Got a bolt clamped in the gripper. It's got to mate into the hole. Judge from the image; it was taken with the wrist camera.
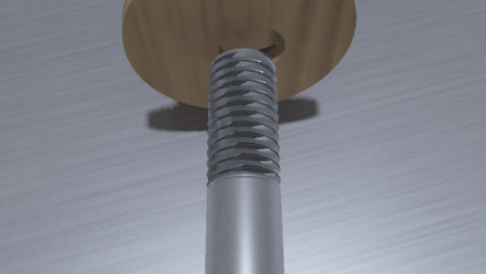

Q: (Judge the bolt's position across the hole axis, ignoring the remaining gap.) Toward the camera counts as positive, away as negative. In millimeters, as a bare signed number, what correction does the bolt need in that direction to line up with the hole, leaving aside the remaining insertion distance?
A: -1.9

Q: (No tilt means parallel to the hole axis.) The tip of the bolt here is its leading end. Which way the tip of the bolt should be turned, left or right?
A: It should be turned to the left.

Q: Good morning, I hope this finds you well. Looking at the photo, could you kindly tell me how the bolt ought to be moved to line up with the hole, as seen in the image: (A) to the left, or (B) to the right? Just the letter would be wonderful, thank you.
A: B

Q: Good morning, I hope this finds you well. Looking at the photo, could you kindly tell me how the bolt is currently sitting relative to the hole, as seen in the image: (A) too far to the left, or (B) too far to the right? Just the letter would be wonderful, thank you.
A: A

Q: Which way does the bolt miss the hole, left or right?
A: left
